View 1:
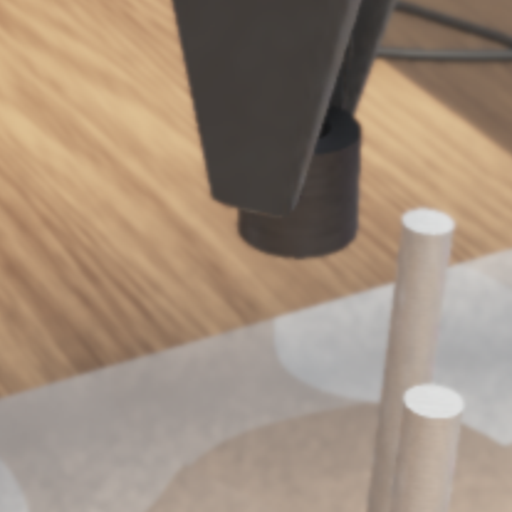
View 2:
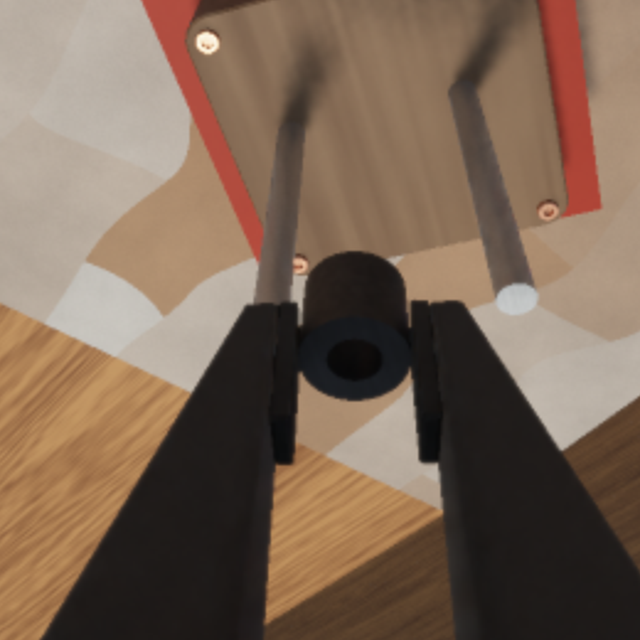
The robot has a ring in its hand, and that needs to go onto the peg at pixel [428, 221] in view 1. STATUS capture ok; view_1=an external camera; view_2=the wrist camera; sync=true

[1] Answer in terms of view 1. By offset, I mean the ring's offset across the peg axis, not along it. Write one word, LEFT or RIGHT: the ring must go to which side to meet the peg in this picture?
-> RIGHT
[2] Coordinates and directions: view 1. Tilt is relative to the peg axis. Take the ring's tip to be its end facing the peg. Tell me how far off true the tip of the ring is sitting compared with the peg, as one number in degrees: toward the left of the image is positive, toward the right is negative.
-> -3°
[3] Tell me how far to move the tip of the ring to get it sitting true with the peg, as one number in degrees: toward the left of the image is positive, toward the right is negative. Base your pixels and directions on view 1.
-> 3°
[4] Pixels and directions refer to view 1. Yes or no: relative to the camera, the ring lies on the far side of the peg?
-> No
